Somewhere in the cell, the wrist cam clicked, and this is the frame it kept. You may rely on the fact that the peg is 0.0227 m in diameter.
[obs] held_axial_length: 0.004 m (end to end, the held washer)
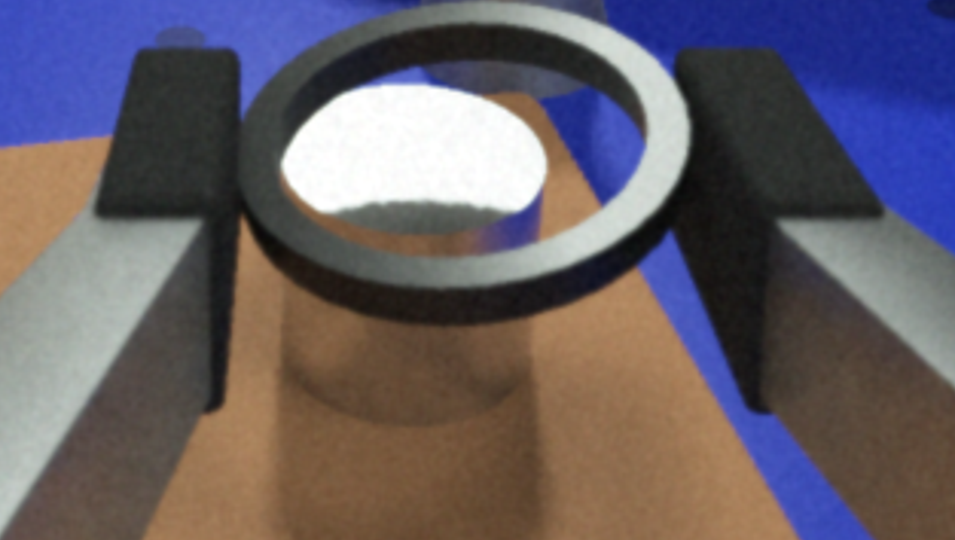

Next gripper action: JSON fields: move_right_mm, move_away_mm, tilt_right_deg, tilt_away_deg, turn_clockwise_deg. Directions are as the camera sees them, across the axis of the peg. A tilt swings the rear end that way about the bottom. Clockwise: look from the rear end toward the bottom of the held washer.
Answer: {"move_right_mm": -4.1, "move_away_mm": 13.5, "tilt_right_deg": 7, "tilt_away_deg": 5, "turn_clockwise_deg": 0}

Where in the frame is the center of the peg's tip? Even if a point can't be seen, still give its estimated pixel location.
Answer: (413, 156)

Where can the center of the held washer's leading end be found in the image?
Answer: (462, 170)

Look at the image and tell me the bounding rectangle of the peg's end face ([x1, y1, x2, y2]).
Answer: [283, 86, 544, 235]

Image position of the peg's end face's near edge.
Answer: (408, 234)

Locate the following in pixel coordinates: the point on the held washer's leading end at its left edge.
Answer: (243, 179)

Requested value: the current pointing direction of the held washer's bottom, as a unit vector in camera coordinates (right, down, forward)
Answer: [0.12, 0.86, 0.49]

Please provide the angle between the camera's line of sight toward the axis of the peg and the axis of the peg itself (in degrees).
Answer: 56 deg

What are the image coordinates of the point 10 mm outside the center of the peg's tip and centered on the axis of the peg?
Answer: (417, 57)

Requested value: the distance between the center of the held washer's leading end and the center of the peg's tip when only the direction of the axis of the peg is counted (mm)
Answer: 8 mm

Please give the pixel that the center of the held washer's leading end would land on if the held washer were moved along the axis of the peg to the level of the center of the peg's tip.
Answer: (458, 254)

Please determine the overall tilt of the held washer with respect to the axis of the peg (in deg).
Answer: 9 deg
